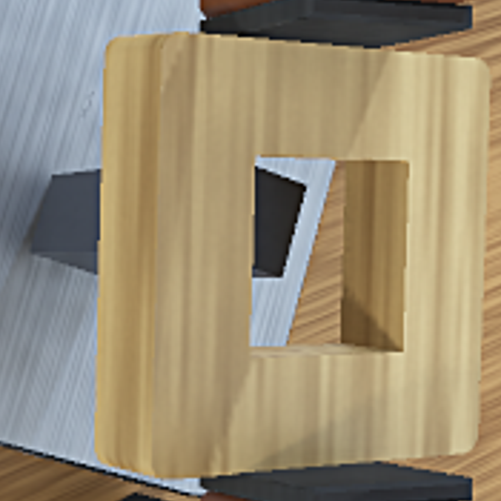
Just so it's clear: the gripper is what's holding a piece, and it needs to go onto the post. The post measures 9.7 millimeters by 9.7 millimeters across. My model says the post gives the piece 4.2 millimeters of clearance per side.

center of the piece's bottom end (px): [269, 252]
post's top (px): [253, 216]
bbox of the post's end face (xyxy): [197, 154, 307, 278]
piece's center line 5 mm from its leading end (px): [302, 254]
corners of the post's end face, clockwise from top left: [223, 154], [307, 185], [282, 278], [197, 249]
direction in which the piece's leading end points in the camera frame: [-0.63, -0.05, 0.78]
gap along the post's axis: 5.4 mm
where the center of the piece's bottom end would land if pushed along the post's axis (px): [244, 252]
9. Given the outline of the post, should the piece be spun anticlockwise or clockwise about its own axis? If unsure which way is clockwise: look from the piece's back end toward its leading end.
clockwise
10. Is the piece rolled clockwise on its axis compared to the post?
no
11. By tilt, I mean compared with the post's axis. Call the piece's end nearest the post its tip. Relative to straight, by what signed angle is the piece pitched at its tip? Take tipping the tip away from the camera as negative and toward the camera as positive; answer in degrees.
+10°
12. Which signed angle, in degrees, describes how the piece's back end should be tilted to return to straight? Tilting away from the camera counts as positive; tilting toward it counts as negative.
-10°
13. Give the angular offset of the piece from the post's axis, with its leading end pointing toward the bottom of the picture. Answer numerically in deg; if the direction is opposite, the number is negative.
-4
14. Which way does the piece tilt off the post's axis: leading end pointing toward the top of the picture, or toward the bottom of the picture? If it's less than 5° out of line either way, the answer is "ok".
ok
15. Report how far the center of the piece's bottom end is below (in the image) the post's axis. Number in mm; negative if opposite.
3.5
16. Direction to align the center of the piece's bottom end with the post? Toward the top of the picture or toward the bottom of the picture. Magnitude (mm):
3.5 mm up
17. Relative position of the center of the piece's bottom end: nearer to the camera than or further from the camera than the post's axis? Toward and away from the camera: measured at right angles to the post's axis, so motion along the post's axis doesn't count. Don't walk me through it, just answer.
nearer
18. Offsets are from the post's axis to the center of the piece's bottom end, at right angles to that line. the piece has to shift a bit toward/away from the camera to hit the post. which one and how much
away, 1.1 mm
